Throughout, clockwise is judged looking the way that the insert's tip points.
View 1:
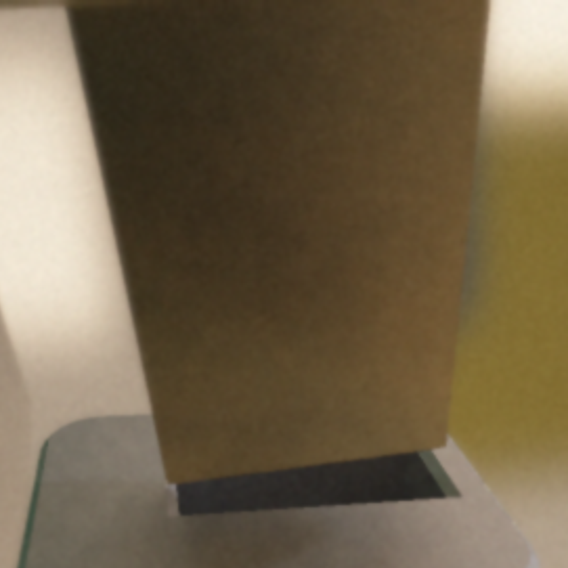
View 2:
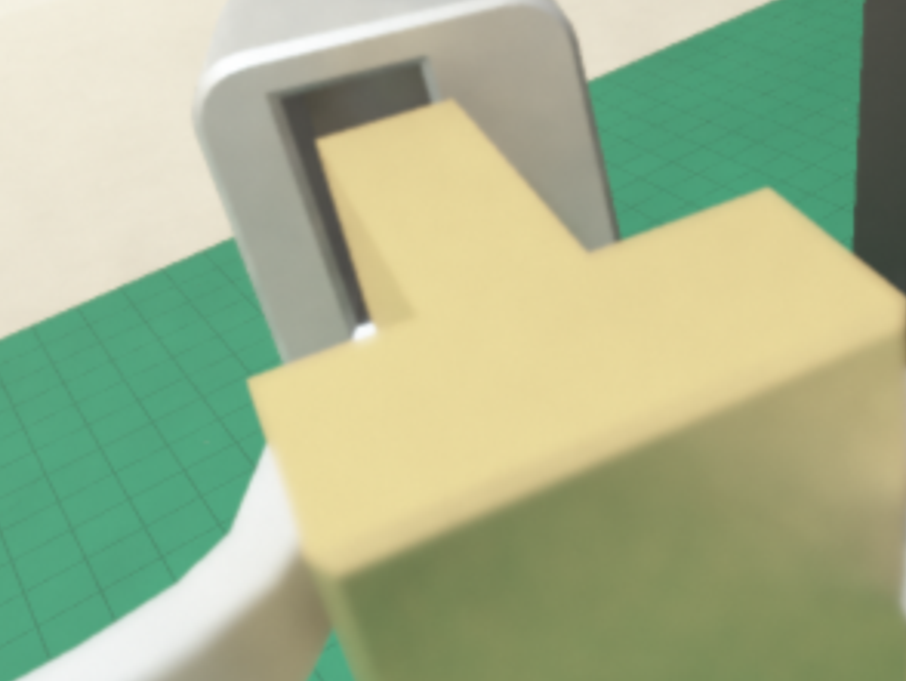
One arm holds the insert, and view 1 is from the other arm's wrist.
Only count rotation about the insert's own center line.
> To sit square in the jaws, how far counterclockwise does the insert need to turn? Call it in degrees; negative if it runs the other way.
-8
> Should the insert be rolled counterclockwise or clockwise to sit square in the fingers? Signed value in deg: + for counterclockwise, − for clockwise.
-8
